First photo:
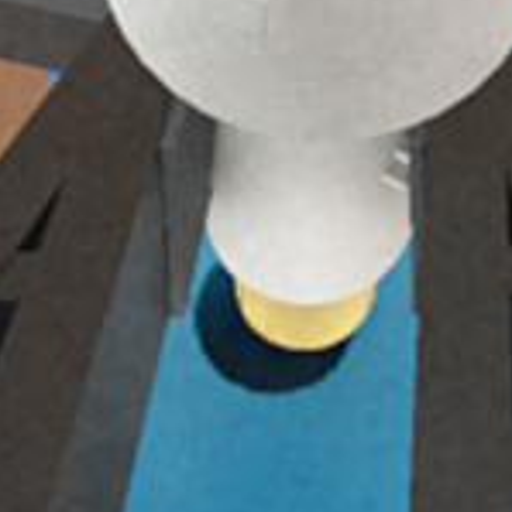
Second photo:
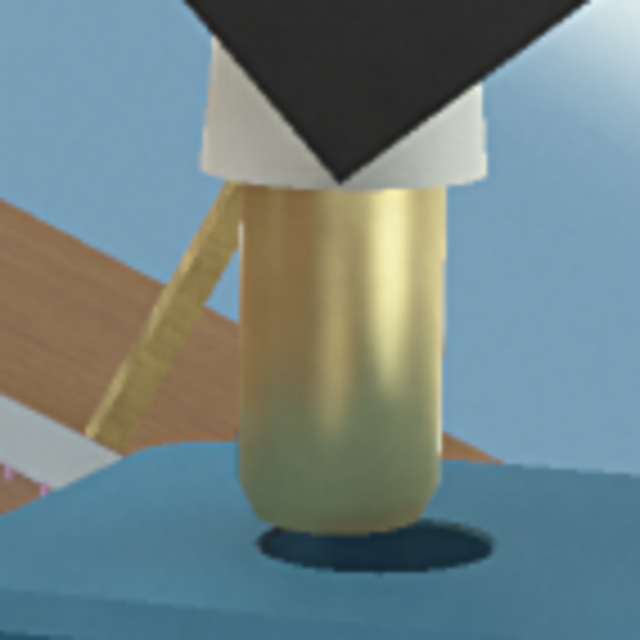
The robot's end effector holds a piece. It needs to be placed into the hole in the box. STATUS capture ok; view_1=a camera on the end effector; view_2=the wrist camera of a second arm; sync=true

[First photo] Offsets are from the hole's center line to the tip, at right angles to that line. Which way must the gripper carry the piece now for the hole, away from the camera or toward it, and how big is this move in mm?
Toward the camera, 1.3 mm.
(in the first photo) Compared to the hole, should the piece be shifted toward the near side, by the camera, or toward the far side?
Toward the near side, 1.3 mm.
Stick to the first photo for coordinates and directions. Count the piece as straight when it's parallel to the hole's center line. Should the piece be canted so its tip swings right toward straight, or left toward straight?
Left
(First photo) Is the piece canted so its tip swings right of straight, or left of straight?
Right
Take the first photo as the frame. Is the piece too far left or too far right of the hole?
right
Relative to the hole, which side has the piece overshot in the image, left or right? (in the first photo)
Right
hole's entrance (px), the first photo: [275, 313]
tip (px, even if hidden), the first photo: [305, 287]
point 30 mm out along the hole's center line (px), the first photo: [299, 93]
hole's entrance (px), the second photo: [377, 543]
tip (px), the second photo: [338, 512]
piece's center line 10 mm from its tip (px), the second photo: [342, 250]
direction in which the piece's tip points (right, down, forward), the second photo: [-0.03, 0.98, 0.18]
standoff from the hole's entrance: 0.9 mm
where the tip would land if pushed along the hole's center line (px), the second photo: [338, 534]
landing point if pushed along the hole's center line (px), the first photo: [305, 292]
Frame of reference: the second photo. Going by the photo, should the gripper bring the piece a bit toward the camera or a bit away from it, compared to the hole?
A bit toward the camera, 1.3 mm.
